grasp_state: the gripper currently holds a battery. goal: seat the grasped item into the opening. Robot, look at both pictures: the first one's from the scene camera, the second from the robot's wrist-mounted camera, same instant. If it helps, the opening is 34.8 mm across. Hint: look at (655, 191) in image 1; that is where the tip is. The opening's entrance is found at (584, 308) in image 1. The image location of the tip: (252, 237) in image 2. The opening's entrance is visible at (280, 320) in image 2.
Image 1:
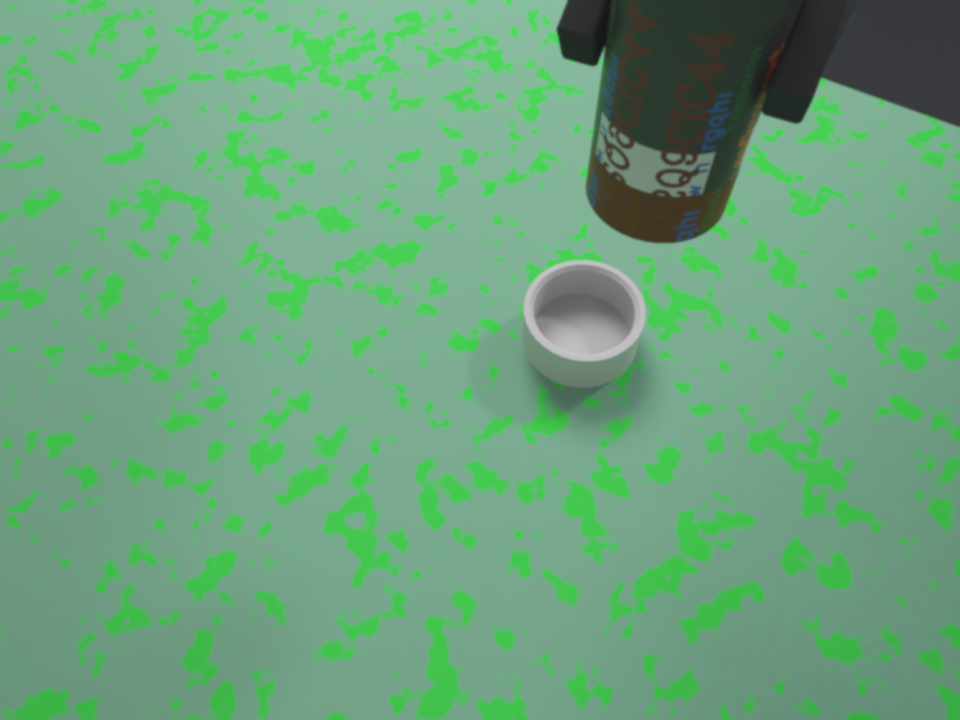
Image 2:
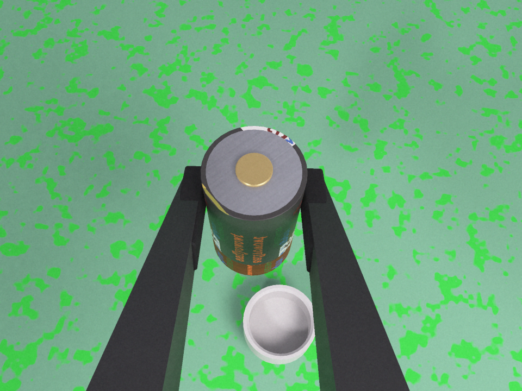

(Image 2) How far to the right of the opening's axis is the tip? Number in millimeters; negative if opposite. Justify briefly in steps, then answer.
Tip at (252, 237), opening at (280, 320)
Gap along the axis ≈ 81.8 mm
Pushed straight in, it lands at (251, 290)
Its miss has a component of 28.5 px left
Scale that way ≈ 1.77 px/mm
Offset = 28.5 / 1.77 = 16.1 mm
=> -16.1
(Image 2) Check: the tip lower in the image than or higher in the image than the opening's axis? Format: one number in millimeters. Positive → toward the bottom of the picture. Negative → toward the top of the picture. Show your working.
Tip at (252, 237), opening at (280, 320)
Gap along the axis ≈ 81.8 mm
Pushed straight in, it lands at (251, 290)
Its miss has a component of 30.1 px toward the top of the picture
Scale that way ≈ 1.76 px/mm
Offset = 30.1 / 1.76 = 17.1 mm
=> -17.1
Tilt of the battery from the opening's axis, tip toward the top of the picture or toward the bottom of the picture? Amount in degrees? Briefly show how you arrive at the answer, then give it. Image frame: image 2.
Tip at (252, 237)
50 mm back along its center line: (253, 186)
If it were straight, that would be at (253, 181)
The difference has a component of 4.7 px toward the bottom of the picture
At about 2.68 px/mm, that's 4.7 / 2.68 = 1.8 mm
Its rear end leans asin(1.8 / 50) = 2° that way, so its tip points toward the top of the picture
=> Up, 2°
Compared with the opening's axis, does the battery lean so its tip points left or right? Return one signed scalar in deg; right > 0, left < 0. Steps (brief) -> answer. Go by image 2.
Tip at (252, 237)
50 mm back along its center line: (253, 186)
If it were straight, that would be at (253, 181)
The difference has a component of 0.1 px right
At about 3.04 px/mm, that's 0.1 / 3.04 = 0.0 mm
Its rear end leans asin(0.0 / 50) = 0° that way
=> 0
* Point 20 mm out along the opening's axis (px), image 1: (590, 273)
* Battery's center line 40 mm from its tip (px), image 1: (693, 40)
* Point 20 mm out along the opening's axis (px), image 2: (282, 312)
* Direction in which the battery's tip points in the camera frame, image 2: [-0.02, 0.42, 0.91]
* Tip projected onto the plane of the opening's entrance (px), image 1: (612, 364)
